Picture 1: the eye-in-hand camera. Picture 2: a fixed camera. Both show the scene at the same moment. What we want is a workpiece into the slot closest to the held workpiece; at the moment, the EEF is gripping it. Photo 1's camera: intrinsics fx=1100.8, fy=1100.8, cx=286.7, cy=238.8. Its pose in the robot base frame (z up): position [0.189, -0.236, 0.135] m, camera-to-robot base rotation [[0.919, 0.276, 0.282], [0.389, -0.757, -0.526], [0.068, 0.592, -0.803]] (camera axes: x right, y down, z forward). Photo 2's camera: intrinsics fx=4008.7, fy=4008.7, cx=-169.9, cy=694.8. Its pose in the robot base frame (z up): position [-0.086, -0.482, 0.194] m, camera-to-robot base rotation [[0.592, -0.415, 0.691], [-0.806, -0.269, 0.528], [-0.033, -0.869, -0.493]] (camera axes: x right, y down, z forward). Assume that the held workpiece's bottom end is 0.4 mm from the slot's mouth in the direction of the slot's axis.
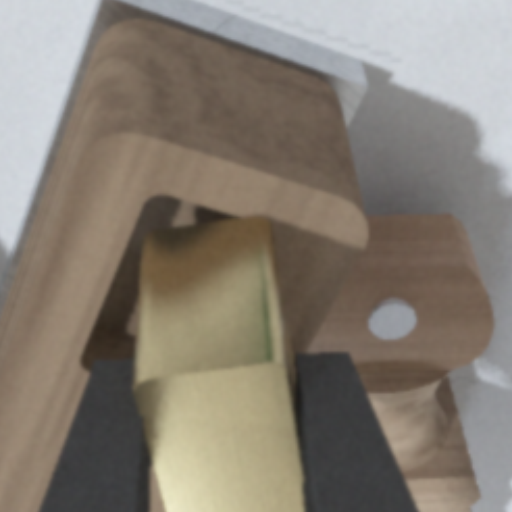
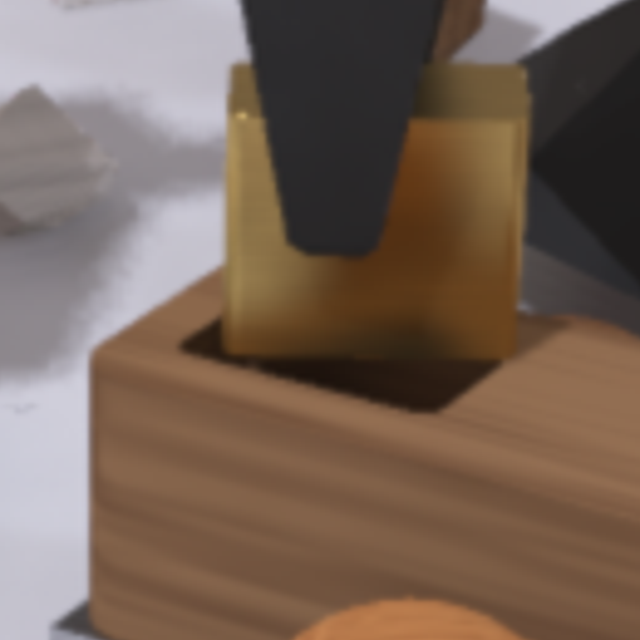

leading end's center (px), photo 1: [223, 315]
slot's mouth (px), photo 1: [173, 302]
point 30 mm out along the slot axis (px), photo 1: [168, 504]
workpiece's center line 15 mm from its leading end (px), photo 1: [226, 406]
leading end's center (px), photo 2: [368, 326]
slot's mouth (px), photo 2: [339, 353]
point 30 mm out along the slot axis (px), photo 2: [349, 49]
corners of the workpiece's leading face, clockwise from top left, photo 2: [226, 292], [512, 297], [516, 361], [221, 356]
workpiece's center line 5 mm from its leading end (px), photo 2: [370, 277]
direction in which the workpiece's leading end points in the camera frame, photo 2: [0.03, 0.87, 0.49]
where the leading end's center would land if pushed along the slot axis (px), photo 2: [368, 330]
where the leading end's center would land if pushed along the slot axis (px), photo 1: [223, 313]
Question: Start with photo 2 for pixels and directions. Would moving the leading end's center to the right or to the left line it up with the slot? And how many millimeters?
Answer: left, 3 mm
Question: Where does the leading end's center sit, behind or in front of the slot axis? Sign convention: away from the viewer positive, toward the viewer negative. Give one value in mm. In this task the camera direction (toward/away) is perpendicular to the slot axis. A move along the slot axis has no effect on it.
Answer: 5
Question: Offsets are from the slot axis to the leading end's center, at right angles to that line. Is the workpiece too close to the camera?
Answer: No.
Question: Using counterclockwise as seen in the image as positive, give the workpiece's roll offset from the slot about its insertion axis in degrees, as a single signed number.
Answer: 30
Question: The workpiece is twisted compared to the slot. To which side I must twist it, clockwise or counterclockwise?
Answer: Clockwise
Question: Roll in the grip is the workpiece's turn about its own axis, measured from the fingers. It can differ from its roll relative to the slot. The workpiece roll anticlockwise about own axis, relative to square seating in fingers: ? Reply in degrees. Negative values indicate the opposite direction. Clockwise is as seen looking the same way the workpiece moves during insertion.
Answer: 7
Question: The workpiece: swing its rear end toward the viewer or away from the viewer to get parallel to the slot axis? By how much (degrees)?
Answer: 0°
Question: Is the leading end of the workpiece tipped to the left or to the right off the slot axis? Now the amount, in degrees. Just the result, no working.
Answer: 0°
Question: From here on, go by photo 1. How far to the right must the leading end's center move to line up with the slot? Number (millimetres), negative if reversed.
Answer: -6
